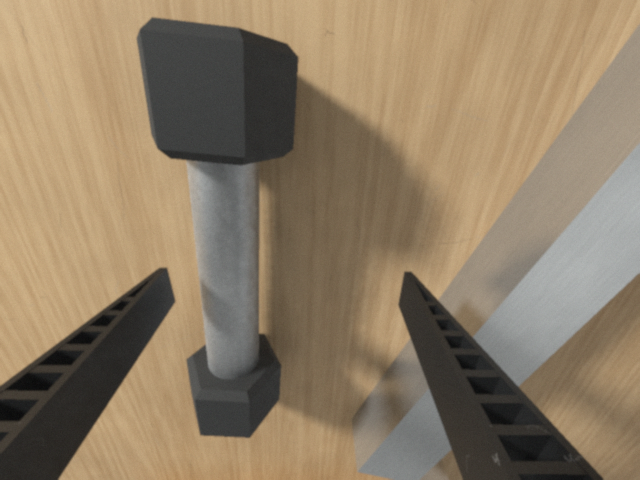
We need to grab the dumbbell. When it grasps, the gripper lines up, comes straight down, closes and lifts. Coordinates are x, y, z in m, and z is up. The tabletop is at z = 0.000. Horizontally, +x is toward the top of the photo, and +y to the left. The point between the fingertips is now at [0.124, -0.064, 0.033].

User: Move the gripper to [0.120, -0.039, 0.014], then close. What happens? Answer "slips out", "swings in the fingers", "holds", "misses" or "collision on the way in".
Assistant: holds

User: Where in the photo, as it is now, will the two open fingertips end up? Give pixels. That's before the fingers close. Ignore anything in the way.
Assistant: [137, 265] and [333, 269]

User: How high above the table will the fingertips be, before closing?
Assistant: 0.014 m

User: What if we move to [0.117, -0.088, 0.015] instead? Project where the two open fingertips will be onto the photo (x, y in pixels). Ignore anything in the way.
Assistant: [248, 274] and [442, 277]

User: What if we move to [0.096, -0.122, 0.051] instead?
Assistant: [329, 374] and [561, 377]
